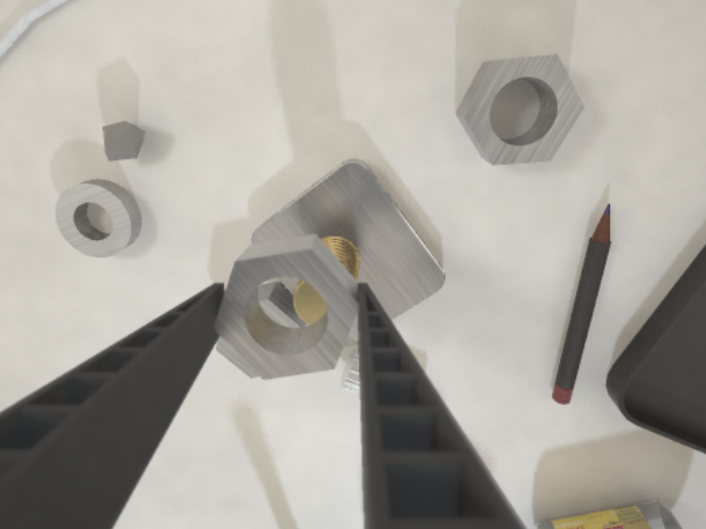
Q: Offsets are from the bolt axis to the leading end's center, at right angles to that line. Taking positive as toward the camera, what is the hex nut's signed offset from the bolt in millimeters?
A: +6 mm

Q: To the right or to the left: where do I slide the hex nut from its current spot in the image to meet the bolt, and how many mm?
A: To the right, 11 mm

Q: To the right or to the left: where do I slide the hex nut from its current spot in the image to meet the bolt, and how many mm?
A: To the right, 11 mm

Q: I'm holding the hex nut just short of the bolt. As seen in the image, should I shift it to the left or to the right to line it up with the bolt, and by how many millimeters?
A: To the right, 11 mm

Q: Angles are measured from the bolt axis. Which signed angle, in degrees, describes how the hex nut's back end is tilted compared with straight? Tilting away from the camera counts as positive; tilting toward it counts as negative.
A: -7°
